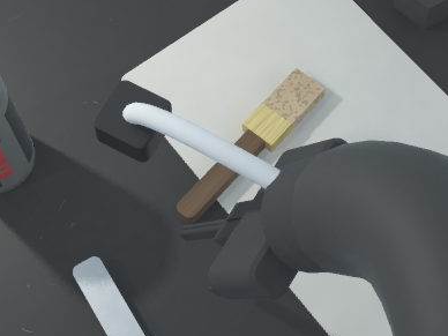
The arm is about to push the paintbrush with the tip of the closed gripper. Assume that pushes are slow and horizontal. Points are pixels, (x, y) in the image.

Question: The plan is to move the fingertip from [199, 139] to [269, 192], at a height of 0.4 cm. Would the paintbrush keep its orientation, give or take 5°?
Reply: No.
